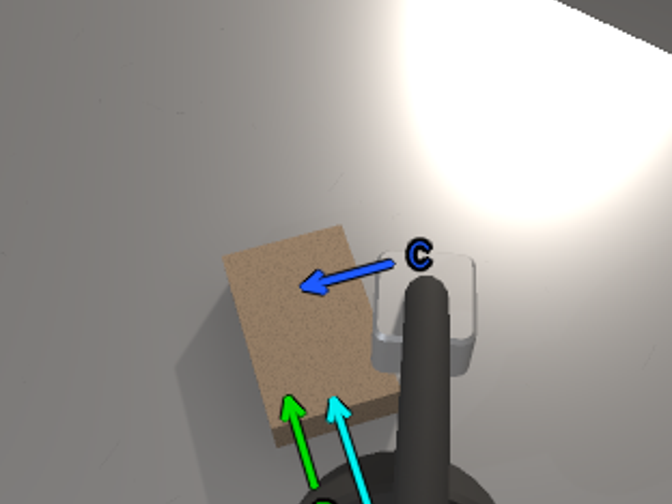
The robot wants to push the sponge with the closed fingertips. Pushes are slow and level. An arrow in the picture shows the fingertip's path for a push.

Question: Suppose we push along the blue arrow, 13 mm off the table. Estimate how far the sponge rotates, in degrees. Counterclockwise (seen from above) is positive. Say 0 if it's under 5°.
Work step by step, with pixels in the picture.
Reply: The push goes from [390, 263] to [305, 286].
In the picture, it goes mostly left.
The center of mass is at [309, 333].
The push's line passes above the center of mass.
Pushing left, above the center of mass, turns it counterclockwise.
Answer: 32
